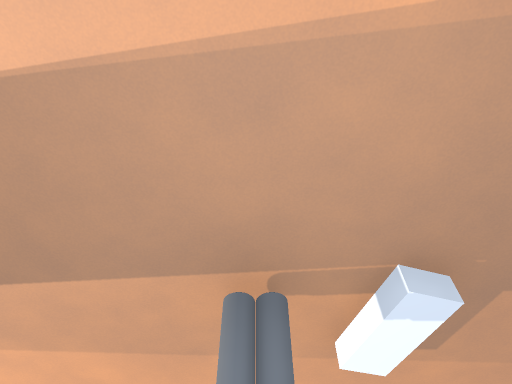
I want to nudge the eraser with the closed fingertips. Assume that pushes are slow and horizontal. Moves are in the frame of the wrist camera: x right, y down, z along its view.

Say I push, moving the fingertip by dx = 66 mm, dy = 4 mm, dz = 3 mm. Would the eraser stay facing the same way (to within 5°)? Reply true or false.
false

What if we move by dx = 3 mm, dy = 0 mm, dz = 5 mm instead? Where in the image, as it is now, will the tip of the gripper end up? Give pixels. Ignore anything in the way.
(262, 299)

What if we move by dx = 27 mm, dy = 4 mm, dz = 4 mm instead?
(324, 309)
